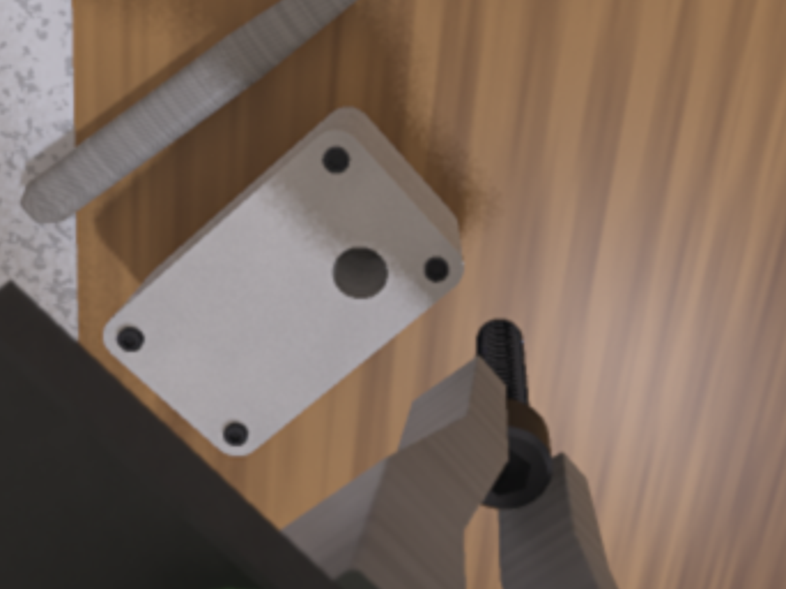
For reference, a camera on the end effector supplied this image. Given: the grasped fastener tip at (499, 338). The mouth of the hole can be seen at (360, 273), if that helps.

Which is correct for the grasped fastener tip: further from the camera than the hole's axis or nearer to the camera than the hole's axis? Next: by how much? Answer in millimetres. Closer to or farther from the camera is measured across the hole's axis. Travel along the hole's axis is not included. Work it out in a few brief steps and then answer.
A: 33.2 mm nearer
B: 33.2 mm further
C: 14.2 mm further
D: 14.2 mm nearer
Tip at (499, 338), hole at (360, 273)
Gap along the axis ≈ 3.0 mm
Pushed straight in, it lands at (498, 333)
Its miss has a component of 64.3 px further from the camera
Scale that way ≈ 4.53 px/mm
Offset = 64.3 / 4.53 = 14.2 mm
So: C
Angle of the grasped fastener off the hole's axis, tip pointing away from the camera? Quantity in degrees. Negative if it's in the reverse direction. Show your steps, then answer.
Tip at (499, 338)
30 mm back along its center line: (501, 414)
If it were straight, that would be at (514, 407)
The difference has a component of 6.6 px further from the camera
At about 5.12 px/mm, that's 6.6 / 5.12 = 1.3 mm
Its tail end leans asin(1.3 / 30) = 2° that way, so its tip points nearer to the camera
So: -2
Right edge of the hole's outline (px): (388, 272)
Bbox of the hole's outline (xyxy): [332, 246, 388, 299]
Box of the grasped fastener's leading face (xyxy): [476, 317, 522, 359]
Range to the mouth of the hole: 17.6 cm
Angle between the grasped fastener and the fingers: 0°
